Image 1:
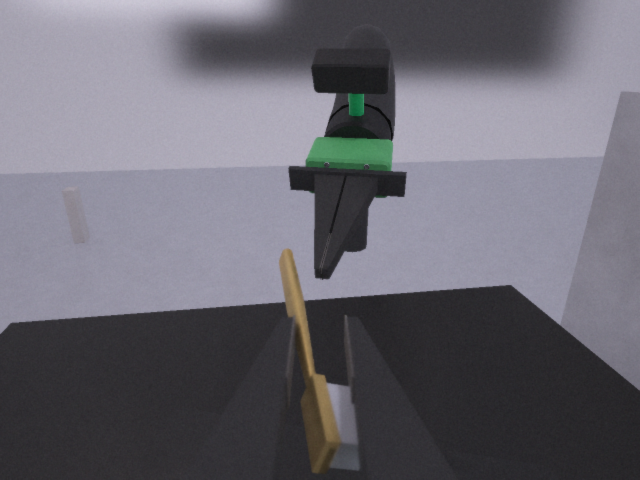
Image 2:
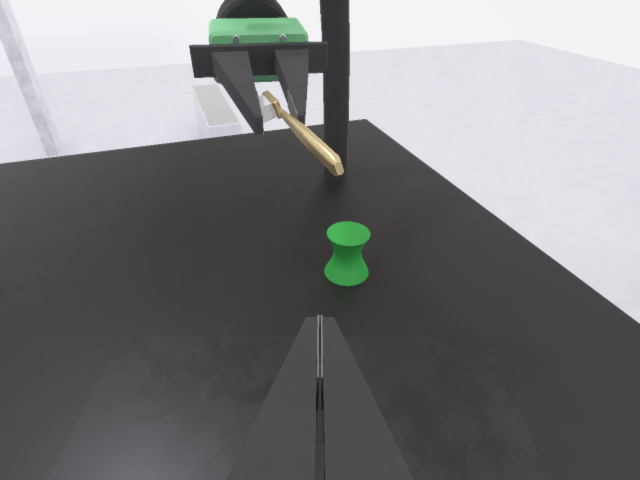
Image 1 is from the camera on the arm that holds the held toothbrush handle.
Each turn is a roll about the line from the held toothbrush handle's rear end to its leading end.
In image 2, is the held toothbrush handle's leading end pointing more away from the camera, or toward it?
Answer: Toward
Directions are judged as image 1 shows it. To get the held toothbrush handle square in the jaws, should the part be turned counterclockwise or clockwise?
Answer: Counterclockwise
